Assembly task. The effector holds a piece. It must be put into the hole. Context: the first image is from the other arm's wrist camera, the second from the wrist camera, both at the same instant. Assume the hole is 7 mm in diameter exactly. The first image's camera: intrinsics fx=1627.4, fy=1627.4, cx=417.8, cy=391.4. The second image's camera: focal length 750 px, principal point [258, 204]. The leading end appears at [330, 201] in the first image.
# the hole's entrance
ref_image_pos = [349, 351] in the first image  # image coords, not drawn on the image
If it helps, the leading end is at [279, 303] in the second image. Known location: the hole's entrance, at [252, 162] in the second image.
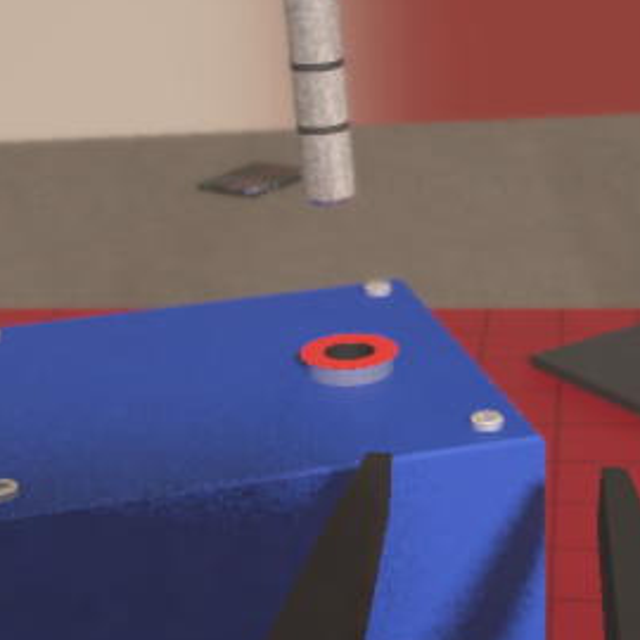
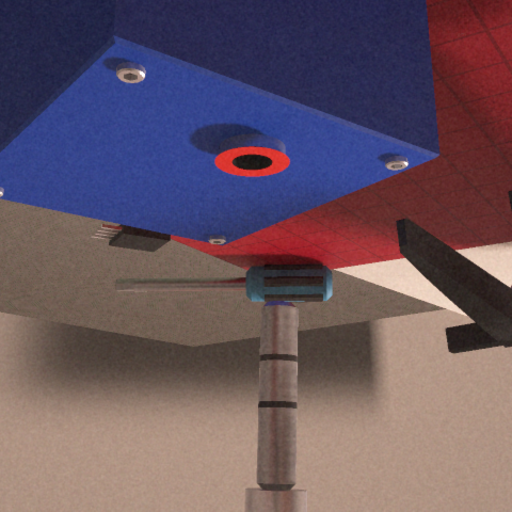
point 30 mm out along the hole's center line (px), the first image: [337, 128]
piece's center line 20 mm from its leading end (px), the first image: [314, 37]
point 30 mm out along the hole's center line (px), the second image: [251, 335]
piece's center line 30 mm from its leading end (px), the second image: [276, 489]
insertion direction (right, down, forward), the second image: [0.00, -0.94, 0.34]
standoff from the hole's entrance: 23 mm
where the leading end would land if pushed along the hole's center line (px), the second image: [278, 178]
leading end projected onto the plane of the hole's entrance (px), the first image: [340, 376]
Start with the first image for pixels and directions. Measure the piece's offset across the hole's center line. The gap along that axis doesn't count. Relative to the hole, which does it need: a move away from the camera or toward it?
away
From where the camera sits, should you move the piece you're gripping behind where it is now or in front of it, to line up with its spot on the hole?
Behind
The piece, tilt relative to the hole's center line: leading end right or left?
right
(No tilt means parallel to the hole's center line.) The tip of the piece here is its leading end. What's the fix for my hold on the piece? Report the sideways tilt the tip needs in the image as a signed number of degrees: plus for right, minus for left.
-2°
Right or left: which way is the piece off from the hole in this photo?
It's off to the left.
